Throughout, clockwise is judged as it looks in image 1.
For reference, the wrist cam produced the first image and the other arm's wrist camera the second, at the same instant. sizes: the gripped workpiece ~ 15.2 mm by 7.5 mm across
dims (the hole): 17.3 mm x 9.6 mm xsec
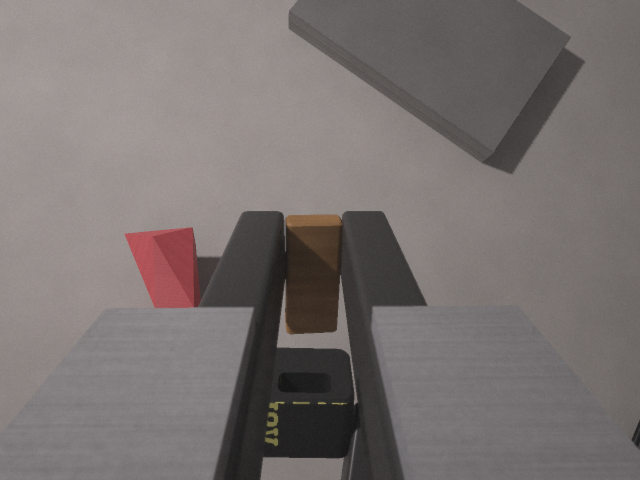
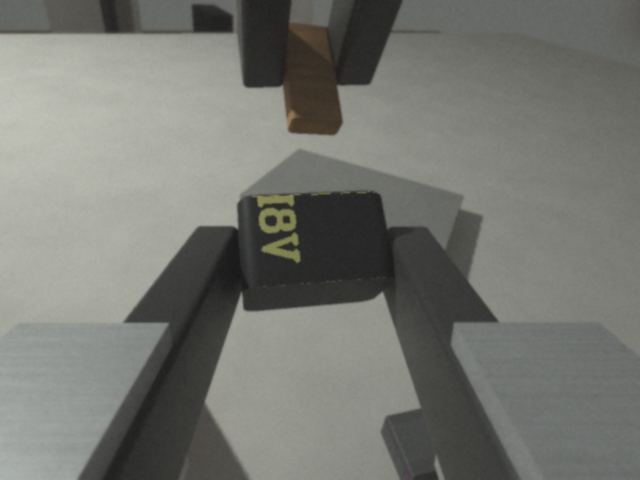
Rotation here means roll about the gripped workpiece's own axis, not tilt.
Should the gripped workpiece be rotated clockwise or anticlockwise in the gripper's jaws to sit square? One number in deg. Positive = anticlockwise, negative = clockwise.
-6.6
